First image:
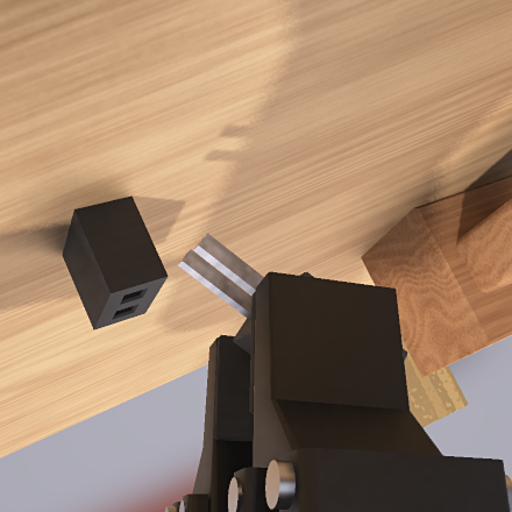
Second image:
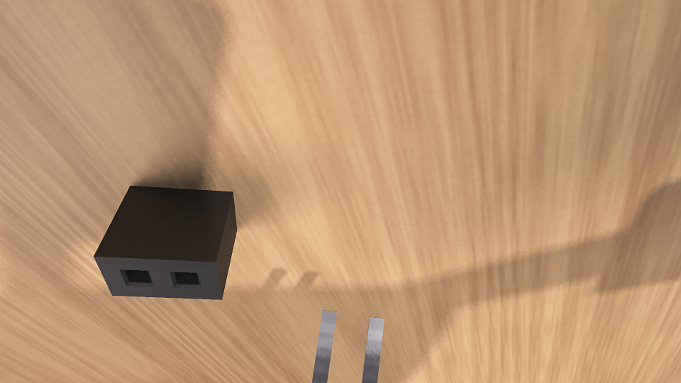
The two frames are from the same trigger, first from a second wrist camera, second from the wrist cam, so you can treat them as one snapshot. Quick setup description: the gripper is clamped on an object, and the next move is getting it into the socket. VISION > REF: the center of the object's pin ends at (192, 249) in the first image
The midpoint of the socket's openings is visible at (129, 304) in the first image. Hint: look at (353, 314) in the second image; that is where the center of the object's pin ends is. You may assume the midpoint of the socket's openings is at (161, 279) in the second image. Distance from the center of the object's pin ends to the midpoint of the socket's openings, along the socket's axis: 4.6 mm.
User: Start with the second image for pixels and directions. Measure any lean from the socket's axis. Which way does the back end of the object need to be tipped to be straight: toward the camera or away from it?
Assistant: The back end needs to be tipped toward the camera.
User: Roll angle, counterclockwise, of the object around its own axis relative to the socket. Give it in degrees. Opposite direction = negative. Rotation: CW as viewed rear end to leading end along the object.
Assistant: +5
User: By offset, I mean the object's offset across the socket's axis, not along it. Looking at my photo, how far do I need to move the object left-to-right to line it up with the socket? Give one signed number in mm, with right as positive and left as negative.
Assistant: -32.4 mm
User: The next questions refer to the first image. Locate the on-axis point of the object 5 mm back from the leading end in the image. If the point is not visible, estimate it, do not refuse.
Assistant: (219, 270)
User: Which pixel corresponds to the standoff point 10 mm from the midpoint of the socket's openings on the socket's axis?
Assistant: (150, 352)
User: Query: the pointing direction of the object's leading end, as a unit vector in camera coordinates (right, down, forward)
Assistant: [-0.77, -0.60, -0.21]
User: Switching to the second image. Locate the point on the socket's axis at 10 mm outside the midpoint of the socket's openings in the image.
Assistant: (142, 334)
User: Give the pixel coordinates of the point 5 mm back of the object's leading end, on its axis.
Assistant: (349, 345)
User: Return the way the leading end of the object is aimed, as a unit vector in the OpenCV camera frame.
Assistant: [0.14, -0.96, 0.23]
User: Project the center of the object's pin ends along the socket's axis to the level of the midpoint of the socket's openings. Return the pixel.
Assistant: (352, 290)
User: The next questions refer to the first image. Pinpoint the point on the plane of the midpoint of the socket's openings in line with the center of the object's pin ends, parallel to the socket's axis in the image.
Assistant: (179, 222)
